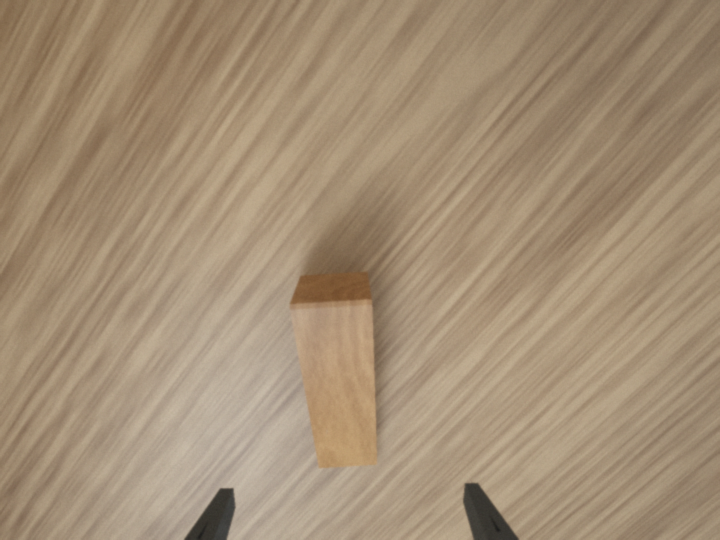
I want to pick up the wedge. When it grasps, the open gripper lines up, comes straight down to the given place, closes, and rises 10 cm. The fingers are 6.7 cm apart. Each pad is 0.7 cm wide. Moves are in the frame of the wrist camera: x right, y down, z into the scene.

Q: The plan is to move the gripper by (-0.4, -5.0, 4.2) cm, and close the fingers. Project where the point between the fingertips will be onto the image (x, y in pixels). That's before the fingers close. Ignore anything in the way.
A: (343, 309)

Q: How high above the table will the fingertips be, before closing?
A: 0.7 cm

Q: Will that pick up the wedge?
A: Yes.

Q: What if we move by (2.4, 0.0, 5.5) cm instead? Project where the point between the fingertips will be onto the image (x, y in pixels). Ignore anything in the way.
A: (409, 422)

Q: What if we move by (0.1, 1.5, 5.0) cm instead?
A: (355, 463)

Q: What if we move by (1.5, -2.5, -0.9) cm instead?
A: (403, 420)
